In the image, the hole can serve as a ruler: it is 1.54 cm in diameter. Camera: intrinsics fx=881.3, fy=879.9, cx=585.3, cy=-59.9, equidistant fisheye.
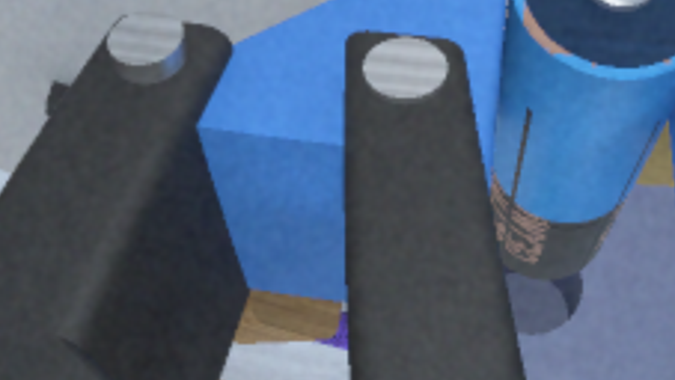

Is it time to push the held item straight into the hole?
Yes. It's lined up and straight, so push it straight in.

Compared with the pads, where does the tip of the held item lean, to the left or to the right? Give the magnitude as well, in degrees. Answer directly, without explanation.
1 deg left
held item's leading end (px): (544, 222)
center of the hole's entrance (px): (530, 284)
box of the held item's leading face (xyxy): [483, 166, 604, 280]
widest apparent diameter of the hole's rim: 104 px
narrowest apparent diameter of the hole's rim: 98 px
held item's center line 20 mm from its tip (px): (564, 157)
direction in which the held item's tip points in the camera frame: [-0.14, 0.60, 0.79]
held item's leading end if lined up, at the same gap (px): (546, 225)
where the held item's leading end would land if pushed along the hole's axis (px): (529, 282)
